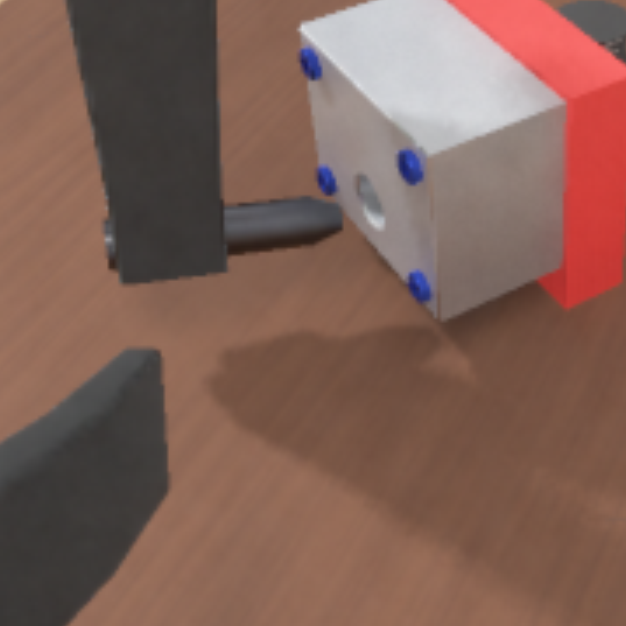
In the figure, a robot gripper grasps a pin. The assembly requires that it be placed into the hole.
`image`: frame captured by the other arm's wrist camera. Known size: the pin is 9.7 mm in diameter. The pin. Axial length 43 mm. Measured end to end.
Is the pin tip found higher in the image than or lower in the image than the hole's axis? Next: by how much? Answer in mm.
lower, 0.9 mm
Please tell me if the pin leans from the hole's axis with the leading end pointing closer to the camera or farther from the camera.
closer
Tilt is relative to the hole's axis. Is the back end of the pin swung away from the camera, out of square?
Yes
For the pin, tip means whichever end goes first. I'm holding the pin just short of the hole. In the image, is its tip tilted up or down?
Down
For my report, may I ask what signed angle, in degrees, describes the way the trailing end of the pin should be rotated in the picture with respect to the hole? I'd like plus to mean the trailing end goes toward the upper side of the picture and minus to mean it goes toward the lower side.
-15°
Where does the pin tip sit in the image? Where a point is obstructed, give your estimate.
(340, 217)
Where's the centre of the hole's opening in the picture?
(369, 200)
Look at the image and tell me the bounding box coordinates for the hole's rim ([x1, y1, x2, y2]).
[356, 175, 382, 225]
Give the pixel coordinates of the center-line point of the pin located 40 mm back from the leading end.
(125, 243)
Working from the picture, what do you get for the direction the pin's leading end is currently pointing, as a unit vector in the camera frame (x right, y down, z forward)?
[0.95, -0.13, 0.28]
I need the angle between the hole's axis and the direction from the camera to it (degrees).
71°
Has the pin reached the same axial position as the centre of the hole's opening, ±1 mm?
no
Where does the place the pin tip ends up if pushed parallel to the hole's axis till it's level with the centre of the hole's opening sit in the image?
(369, 205)
